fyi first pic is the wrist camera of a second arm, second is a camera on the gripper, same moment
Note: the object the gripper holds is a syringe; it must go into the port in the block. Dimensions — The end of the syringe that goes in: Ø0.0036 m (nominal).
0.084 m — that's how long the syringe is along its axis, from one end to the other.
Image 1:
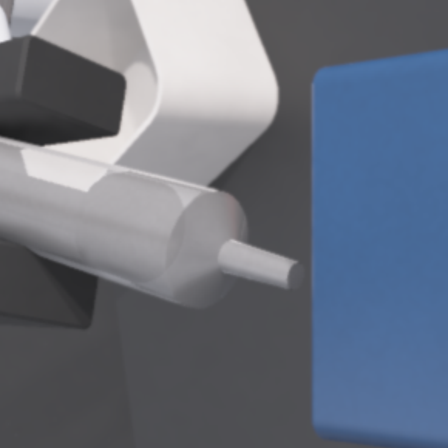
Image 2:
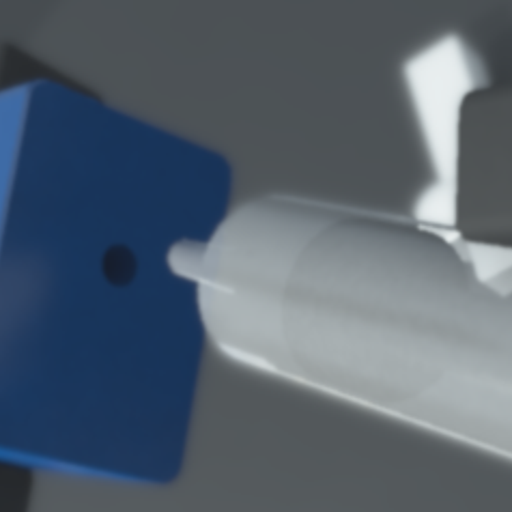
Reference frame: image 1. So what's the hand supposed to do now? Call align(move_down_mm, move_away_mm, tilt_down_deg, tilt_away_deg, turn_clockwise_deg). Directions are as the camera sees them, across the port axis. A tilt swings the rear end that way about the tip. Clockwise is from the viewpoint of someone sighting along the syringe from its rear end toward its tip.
align(0.2, 1.1, 13, 2, 0)
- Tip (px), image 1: (295, 276)
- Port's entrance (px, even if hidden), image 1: (389, 279)
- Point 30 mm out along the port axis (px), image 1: (170, 276)
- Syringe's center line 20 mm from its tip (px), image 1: (158, 235)
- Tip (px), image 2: (183, 257)
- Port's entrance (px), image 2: (119, 265)
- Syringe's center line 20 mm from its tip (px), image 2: (334, 297)
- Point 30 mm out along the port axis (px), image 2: (358, 241)
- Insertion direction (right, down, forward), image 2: [-0.59, -0.02, 0.81]
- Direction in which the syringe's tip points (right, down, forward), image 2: [-0.51, -0.24, 0.82]
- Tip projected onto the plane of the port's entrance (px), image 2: (109, 264)
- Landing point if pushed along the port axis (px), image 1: (383, 277)

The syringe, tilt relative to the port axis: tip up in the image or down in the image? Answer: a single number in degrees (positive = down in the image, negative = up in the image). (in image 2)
-11.7

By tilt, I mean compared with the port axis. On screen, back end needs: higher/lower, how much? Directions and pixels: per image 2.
Higher, 11.7°
